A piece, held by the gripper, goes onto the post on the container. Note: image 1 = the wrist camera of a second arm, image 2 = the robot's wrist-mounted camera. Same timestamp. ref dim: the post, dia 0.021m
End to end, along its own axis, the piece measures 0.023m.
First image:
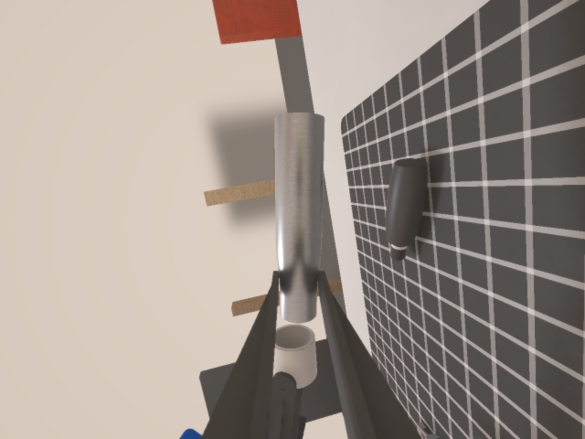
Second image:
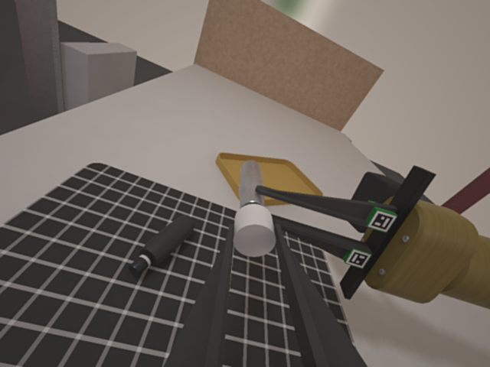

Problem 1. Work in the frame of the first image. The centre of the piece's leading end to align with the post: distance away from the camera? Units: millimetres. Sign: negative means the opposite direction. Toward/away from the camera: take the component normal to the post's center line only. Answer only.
-0.9
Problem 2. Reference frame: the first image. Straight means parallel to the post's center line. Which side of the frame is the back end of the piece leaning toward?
Right
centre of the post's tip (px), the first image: [298, 313]
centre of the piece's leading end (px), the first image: [292, 336]
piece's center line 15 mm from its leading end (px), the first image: [293, 359]
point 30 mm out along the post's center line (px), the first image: [297, 360]
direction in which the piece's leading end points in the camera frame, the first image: [-0.07, -0.99, -0.15]
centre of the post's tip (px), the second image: [252, 212]
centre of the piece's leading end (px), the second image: [253, 219]
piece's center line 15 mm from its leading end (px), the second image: [254, 233]
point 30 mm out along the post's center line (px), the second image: [253, 236]
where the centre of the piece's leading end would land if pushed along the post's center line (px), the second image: [252, 208]
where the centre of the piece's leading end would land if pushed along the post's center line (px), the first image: [292, 312]
